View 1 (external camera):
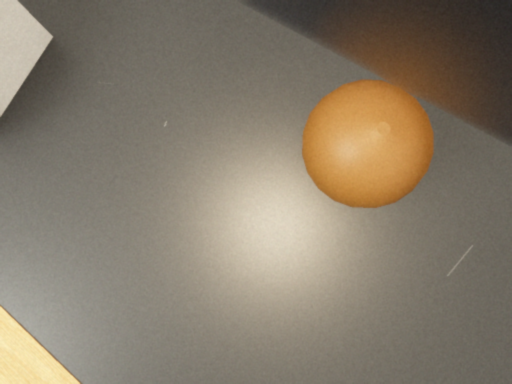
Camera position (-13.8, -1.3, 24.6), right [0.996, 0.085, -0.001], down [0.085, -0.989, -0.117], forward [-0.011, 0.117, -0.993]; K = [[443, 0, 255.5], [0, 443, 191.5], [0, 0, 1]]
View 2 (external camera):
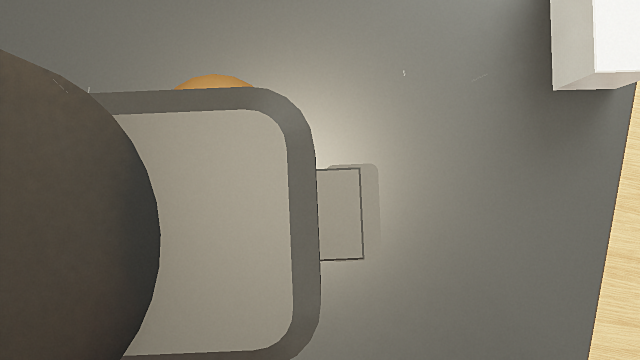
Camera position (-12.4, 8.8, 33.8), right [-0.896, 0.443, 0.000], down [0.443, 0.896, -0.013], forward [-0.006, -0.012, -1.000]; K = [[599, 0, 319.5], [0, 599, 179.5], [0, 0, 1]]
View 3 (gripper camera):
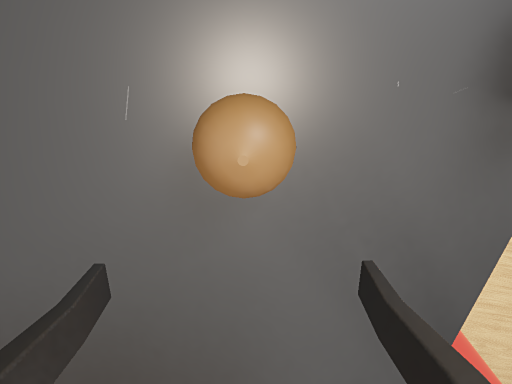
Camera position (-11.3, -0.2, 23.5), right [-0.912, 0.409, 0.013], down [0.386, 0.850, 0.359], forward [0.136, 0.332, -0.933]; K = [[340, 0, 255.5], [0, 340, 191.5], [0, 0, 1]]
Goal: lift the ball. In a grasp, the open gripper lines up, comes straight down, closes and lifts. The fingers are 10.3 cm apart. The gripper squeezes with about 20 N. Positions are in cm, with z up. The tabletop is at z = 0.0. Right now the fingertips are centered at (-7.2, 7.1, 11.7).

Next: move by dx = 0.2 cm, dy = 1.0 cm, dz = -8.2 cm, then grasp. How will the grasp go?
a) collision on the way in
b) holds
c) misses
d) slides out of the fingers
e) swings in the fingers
c
